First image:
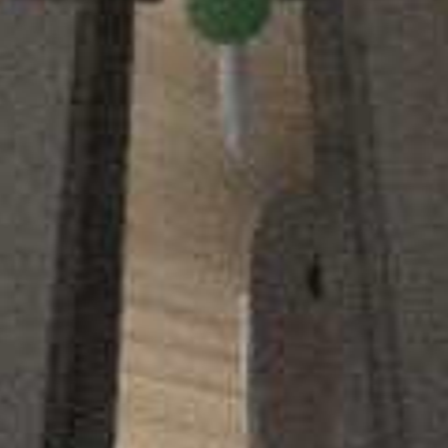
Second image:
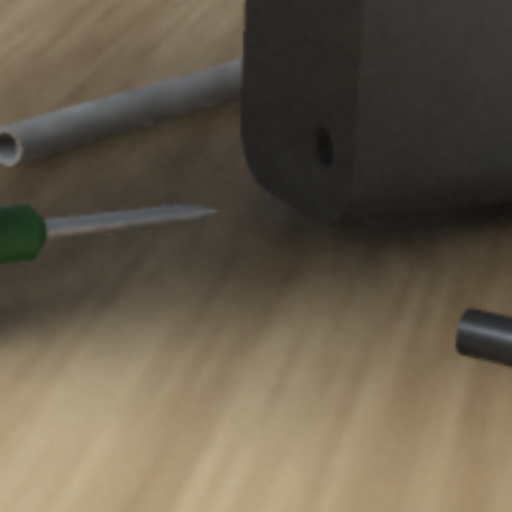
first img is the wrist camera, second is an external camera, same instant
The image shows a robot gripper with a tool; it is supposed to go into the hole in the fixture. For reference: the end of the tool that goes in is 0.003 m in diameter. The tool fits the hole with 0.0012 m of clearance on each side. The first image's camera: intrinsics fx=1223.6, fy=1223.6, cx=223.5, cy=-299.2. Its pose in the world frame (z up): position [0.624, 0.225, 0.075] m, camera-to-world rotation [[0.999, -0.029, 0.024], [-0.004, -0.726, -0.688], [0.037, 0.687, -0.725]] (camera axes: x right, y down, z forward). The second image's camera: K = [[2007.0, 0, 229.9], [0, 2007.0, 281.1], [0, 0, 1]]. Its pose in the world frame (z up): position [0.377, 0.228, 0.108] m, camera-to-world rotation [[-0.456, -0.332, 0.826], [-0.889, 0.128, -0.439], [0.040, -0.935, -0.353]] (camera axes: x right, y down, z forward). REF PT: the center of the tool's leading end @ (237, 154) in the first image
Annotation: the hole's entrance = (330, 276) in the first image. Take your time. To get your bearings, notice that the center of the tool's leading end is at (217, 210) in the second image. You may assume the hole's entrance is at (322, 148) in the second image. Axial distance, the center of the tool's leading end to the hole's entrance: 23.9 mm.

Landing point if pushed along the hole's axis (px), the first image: (236, 246)
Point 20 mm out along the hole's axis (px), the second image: (208, 161)
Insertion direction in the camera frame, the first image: [0.00, 0.73, 0.69]
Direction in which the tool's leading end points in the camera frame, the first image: [0.03, 0.71, 0.71]
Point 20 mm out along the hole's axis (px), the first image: (340, 202)
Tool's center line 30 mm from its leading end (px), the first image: (228, 8)
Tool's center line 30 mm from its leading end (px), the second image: (30, 231)

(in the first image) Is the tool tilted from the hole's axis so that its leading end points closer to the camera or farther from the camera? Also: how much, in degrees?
Farther, 2°

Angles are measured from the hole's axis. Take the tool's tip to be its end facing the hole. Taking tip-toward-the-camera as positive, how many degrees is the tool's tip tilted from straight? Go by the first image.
-2 degrees

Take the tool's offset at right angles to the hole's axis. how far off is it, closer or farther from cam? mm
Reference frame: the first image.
farther, 2.4 mm

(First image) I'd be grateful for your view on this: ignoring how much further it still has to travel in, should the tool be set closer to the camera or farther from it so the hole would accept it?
closer
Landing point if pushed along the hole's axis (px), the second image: (356, 193)

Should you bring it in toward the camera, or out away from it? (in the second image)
Out away from it

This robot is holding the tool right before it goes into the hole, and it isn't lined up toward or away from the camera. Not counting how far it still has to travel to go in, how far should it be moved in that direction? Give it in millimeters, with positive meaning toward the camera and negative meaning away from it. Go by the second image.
-9.1 mm
